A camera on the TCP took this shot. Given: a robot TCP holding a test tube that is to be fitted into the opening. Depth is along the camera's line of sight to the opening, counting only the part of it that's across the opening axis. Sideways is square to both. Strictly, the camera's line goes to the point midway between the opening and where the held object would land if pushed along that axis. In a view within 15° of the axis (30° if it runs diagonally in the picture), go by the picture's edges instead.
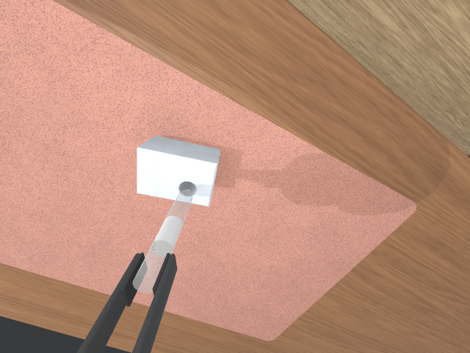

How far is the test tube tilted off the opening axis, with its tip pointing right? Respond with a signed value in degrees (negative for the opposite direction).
0
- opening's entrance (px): (187, 189)
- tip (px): (188, 190)
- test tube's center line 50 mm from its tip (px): (175, 219)
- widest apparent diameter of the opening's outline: 17 px
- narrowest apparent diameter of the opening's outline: 15 px
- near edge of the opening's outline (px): (190, 182)
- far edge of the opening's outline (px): (184, 196)
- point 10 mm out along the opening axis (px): (185, 194)
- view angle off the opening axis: 32°
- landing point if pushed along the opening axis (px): (188, 189)
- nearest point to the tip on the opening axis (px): (187, 190)
